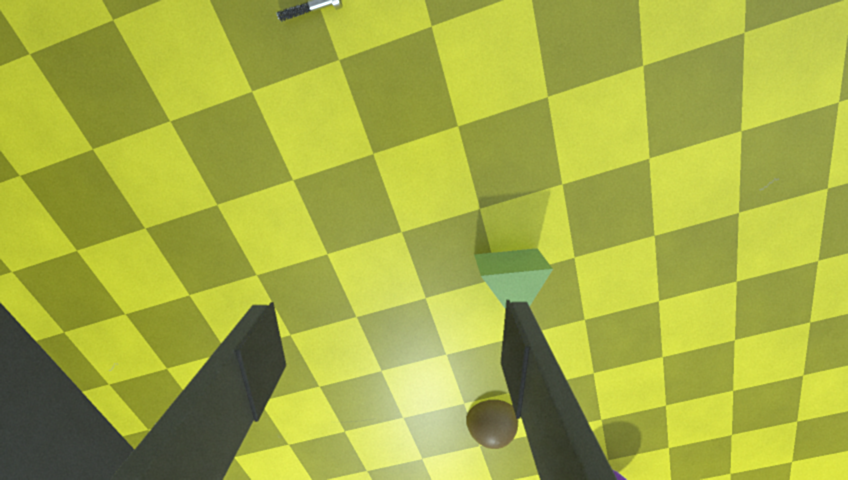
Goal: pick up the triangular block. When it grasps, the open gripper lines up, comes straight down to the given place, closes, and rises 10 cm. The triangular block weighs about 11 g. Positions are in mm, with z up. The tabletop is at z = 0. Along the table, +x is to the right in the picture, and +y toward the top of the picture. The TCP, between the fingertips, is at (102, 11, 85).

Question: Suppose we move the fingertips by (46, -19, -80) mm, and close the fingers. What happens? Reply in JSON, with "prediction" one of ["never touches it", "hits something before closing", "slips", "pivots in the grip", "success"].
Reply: {"prediction": "success"}
